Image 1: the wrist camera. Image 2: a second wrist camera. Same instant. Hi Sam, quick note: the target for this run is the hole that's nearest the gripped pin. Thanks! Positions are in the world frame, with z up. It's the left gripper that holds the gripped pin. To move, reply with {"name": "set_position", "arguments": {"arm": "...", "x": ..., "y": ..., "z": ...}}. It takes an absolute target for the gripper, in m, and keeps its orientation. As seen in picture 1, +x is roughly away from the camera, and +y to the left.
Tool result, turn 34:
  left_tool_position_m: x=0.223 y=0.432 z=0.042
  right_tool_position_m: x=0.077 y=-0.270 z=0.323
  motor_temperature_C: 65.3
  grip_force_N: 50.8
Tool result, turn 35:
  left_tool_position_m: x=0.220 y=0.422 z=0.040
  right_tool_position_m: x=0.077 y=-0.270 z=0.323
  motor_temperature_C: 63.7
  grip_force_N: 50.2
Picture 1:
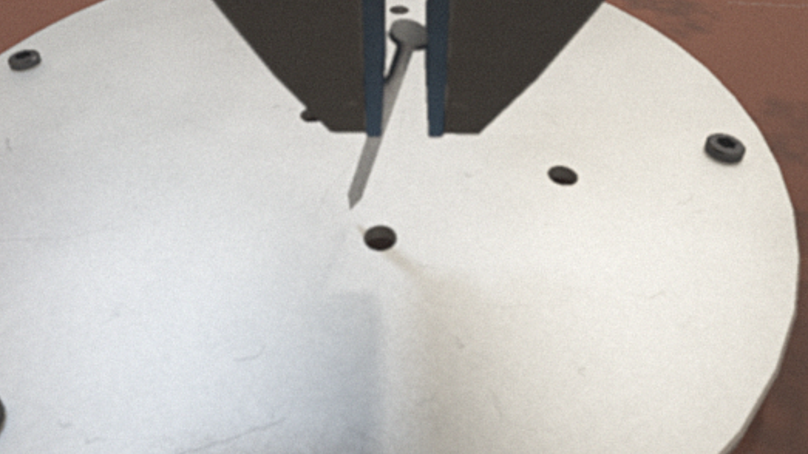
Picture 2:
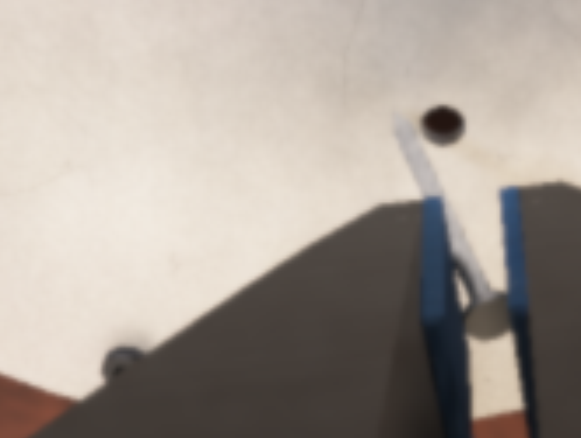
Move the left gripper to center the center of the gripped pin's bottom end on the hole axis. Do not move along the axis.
{"name": "set_position", "arguments": {"arm": "left", "x": 0.217, "y": 0.418, "z": 0.040}}
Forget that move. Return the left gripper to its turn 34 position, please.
{"name": "set_position", "arguments": {"arm": "left", "x": 0.223, "y": 0.432, "z": 0.042}}
